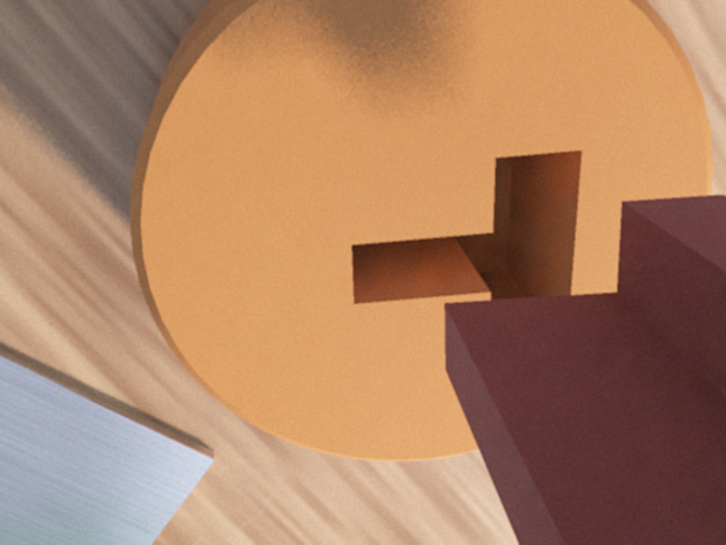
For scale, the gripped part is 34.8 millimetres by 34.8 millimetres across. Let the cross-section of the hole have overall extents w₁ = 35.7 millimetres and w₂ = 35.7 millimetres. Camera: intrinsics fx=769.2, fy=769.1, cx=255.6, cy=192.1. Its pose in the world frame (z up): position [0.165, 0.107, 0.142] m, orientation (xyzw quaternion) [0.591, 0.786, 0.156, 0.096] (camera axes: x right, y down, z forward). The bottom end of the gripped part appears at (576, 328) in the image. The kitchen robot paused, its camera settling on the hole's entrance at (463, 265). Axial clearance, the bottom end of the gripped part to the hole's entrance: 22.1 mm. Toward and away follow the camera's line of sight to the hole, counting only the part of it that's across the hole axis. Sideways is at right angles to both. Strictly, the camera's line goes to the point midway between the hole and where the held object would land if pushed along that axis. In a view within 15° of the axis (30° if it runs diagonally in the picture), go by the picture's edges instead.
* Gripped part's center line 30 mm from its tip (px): (694, 470)
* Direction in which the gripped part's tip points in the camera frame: [0.02, -0.28, 0.96]
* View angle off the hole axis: 31 deg
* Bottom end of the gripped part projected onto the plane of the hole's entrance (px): (518, 256)
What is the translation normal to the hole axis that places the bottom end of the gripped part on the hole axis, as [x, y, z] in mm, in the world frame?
[3.9, -7.9, 0.0]
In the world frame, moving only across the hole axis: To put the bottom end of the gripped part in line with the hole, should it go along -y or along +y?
-y
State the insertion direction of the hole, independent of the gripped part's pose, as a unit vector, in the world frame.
[0.00, 0.00, -1.00]
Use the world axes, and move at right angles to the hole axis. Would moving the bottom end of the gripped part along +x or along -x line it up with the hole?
+x
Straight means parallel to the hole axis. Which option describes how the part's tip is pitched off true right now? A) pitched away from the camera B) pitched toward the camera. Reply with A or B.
A
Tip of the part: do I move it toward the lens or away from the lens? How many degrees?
Toward the lens, 6°
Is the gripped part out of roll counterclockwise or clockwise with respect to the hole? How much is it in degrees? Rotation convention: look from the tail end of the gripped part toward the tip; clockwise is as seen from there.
0 deg
